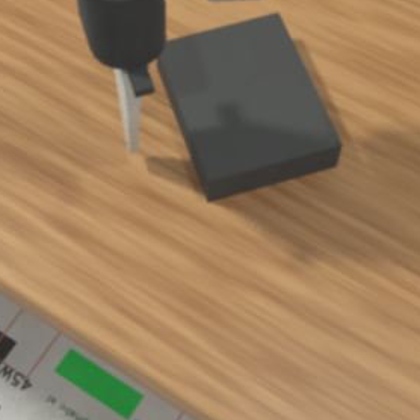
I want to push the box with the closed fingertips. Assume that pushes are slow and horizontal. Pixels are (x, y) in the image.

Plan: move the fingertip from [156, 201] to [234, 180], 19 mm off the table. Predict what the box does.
It slides, and turns counterclockwise by about 10° (seen from above).
